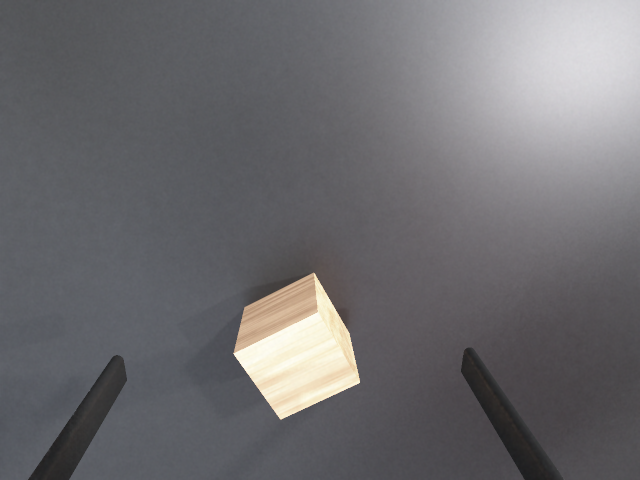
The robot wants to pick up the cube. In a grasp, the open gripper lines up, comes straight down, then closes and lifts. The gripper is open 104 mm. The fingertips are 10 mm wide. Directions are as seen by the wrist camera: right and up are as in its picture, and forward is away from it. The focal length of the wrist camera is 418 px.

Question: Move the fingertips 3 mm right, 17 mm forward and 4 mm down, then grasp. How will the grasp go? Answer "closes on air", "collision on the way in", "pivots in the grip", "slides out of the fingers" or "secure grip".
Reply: secure grip
